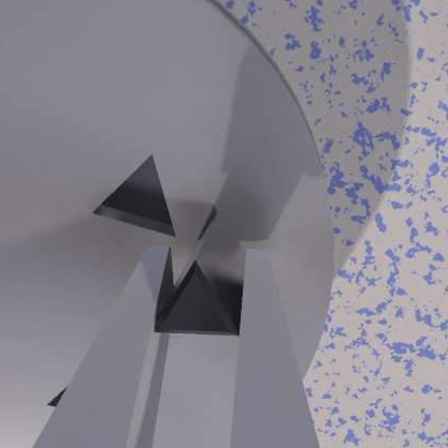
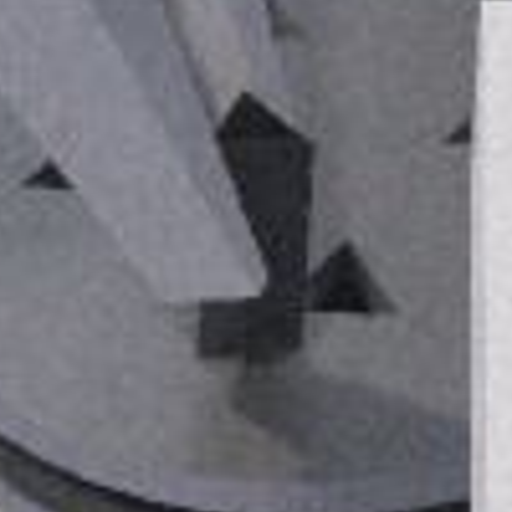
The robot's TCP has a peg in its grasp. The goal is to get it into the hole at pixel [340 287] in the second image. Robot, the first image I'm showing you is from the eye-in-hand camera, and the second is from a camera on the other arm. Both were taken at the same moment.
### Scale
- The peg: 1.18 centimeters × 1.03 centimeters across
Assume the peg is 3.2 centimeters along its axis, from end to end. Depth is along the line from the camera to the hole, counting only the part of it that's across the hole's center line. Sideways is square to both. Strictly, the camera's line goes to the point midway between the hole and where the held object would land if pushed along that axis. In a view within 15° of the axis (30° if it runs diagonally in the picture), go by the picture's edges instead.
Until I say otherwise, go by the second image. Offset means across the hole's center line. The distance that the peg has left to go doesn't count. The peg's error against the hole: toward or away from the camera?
Toward
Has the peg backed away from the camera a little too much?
No
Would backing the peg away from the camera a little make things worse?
No
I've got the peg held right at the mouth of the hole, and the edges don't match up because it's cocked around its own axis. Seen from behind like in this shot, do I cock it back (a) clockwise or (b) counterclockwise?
a
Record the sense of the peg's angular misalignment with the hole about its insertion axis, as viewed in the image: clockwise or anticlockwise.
anticlockwise
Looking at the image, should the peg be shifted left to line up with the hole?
No
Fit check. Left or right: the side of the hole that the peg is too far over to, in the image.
Left
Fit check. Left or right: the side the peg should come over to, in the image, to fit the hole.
Right
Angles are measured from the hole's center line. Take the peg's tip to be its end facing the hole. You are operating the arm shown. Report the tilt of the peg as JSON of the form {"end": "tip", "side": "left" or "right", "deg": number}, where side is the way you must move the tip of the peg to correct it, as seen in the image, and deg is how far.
{"end": "tip", "side": "right", "deg": 3.0}
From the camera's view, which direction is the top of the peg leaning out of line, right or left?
Right
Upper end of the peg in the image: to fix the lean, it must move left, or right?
left
